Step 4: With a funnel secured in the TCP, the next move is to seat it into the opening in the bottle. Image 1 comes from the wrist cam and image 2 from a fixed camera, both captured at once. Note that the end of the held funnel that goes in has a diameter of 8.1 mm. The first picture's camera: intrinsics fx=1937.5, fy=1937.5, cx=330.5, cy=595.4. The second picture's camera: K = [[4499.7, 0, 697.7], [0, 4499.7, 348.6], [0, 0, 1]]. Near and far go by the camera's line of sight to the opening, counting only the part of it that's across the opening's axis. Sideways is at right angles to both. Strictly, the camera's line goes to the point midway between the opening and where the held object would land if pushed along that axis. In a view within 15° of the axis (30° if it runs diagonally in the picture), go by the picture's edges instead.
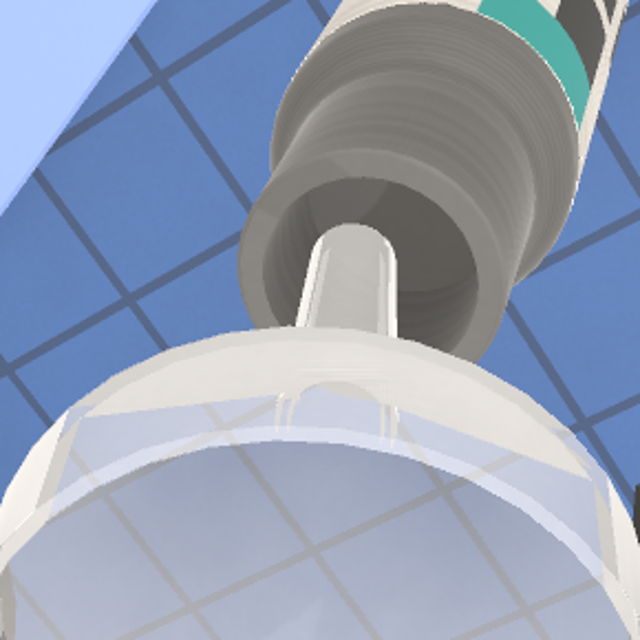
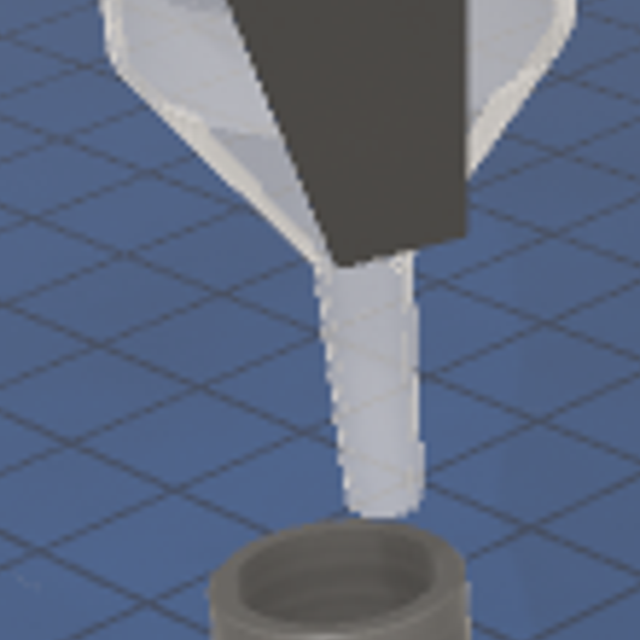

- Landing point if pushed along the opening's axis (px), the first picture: [370, 226]
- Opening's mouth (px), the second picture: [336, 575]
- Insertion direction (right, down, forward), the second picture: [0.05, 0.91, 0.42]
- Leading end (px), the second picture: [384, 496]

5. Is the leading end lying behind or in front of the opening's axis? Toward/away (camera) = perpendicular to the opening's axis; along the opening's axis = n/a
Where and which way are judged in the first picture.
In front

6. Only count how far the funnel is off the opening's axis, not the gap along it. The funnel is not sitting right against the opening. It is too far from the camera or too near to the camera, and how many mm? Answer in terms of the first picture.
Too near to the camera, by 4.4 mm.
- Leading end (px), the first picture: [353, 263]
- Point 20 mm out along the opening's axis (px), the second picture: [315, 362]
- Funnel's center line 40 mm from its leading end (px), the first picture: [321, 559]
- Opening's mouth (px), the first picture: [369, 281]
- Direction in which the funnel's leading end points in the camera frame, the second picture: [0.03, 0.83, 0.55]
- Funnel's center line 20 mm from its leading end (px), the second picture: [366, 298]
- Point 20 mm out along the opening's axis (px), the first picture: [315, 399]
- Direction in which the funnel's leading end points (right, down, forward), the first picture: [0.06, -0.57, 0.82]
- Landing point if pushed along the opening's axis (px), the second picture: [391, 568]
